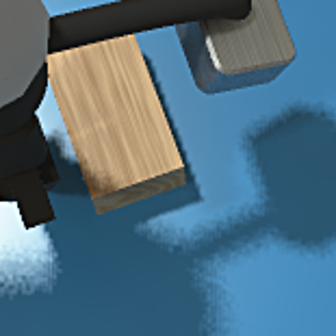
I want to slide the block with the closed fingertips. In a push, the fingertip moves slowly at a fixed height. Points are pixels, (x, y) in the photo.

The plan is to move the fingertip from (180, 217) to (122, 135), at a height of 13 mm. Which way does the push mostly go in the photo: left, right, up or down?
up

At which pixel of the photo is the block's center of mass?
(113, 120)

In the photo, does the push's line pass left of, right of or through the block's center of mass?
Through it

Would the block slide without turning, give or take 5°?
Yes.
